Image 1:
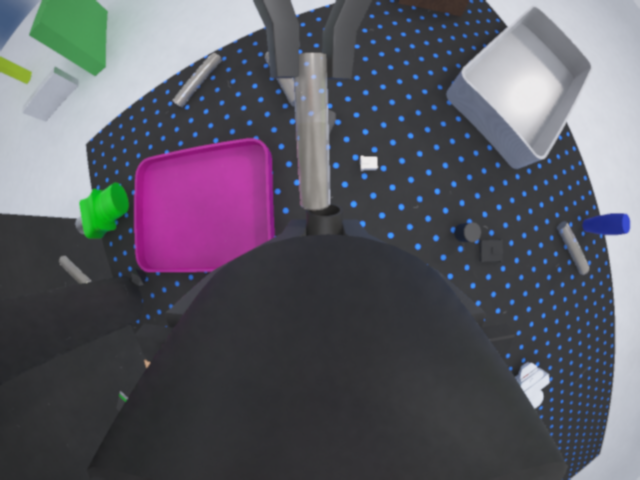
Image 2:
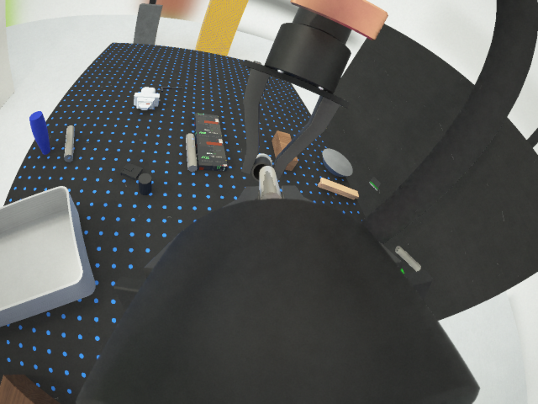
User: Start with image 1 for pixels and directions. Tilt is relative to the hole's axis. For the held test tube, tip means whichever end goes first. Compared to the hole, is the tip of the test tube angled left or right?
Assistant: Right.
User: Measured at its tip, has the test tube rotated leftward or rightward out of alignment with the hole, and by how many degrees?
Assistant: Rightward, 2°
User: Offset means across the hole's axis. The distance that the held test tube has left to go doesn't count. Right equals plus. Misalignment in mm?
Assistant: -5 mm
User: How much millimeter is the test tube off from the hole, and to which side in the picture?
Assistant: 5 mm to the left
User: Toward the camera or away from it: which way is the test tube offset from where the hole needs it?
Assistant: Toward
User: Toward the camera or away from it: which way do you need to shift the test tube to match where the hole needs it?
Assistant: Away
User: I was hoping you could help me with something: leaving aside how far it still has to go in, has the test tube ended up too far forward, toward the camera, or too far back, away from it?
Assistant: forward
